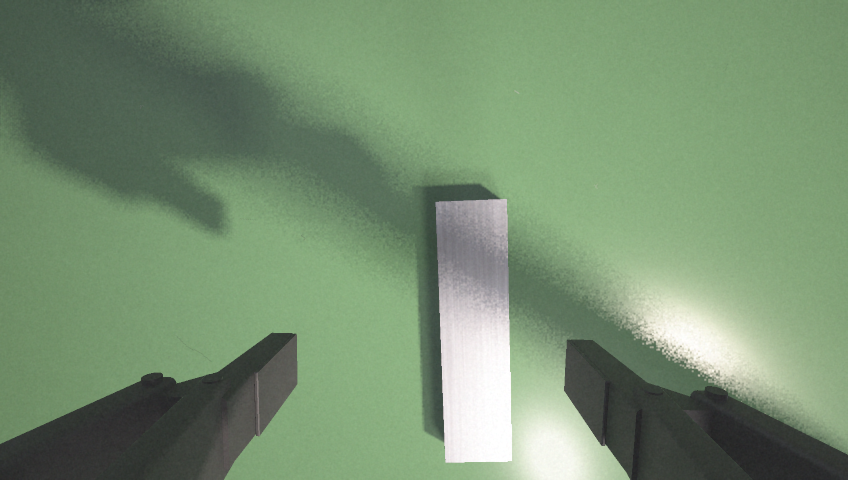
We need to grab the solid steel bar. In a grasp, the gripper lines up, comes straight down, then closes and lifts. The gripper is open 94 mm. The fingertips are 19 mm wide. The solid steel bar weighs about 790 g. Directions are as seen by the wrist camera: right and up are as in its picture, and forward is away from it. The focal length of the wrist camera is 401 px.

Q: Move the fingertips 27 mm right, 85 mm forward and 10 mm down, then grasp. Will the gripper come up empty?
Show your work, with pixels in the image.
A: Open fingertips: [392, 332] and [559, 335]
Their height above the table: 11 mm
Way in: clear.
The fingers overlap it by 8 mm from their tips.
Width at the pads: 38 mm
Once gripped, the pads press on it head-on.
Weight: about 790 g
Center of mass: [473, 330], 2 mm horizontally from the middle of where it's gripped
The pads can hold that.
Answer: No.
